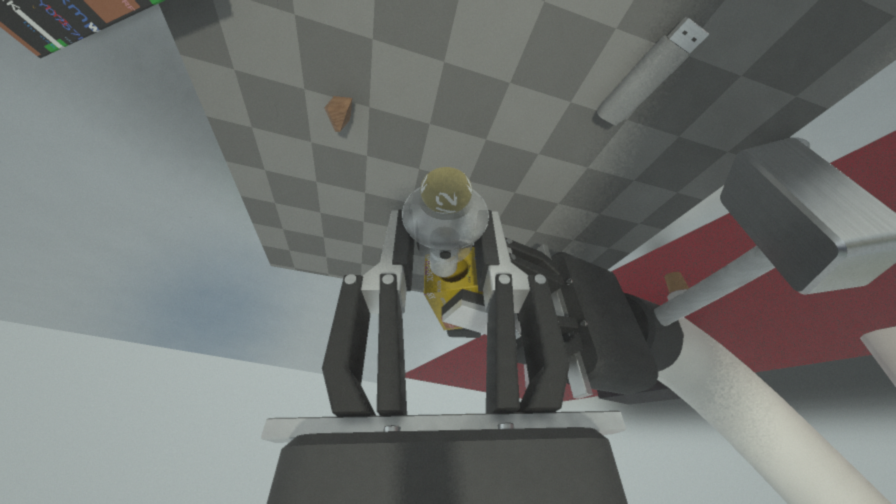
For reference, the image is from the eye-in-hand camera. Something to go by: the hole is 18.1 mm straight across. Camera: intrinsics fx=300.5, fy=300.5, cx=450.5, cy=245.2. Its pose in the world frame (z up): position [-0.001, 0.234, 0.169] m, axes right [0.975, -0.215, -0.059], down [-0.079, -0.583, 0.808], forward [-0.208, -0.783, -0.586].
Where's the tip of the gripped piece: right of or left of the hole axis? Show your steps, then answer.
Tip at (443, 266), hole at (453, 268)
Gap along the axis ≈ 2.0 mm
Pushed straight in, it lands at (444, 268)
Its miss has a component of 8.1 px left
Scale that way ≈ 1.67 px/mm
Offset = 8.1 / 1.67 = 4.9 mm
So: left
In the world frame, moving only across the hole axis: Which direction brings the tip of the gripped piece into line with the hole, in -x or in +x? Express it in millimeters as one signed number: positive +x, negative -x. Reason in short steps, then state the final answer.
Move right ≈ 4.9 mm, along [0.93, -0.02, -0.36]
Move away from the camera ≈ -2.7 mm, along [-0.36, -0.05, -0.93]
x: 4.9 × 0.93 + -2.7 × -0.36 = 5.5 mm
So: 5.5
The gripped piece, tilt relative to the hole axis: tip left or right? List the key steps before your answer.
Tip at (443, 266)
50 mm back along its center line: (445, 205)
If it were straight, that would be at (419, 205)
The difference has a component of 24.6 px right
At about 2.13 px/mm, that's 24.6 / 2.13 = 11.5 mm
Its tail end leans asin(11.5 / 50) = 13° that way, so its tip points left
So: left
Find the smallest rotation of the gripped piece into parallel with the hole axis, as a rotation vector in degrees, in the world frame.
[0, 1, 14]
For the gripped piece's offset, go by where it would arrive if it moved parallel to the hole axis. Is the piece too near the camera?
No
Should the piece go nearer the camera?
Yes
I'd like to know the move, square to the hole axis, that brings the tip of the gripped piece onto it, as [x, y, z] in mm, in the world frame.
[5.5, 0.0, 0.7]
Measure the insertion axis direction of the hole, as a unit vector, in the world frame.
[0.00, -1.00, 0.05]
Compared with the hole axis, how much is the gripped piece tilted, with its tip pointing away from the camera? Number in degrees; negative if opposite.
6
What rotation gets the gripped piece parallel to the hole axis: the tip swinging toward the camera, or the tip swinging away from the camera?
toward
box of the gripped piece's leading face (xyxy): [431, 256, 456, 276]
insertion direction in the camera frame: [0.21, 0.63, 0.75]
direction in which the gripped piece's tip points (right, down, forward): [-0.04, 0.62, 0.78]
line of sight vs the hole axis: 37°
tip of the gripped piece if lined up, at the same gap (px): (452, 266)
